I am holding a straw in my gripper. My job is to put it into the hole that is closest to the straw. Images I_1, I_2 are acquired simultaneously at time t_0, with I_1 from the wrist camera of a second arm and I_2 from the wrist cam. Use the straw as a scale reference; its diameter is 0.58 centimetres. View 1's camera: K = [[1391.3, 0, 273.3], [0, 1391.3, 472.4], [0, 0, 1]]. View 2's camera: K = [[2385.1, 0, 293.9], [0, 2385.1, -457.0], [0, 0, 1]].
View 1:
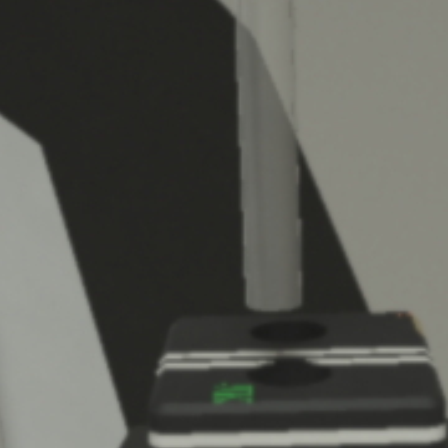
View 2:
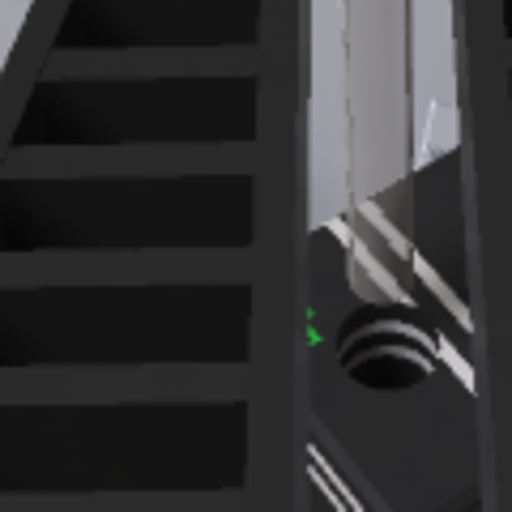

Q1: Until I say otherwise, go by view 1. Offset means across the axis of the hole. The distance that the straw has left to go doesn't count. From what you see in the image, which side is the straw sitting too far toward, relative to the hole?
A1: The left
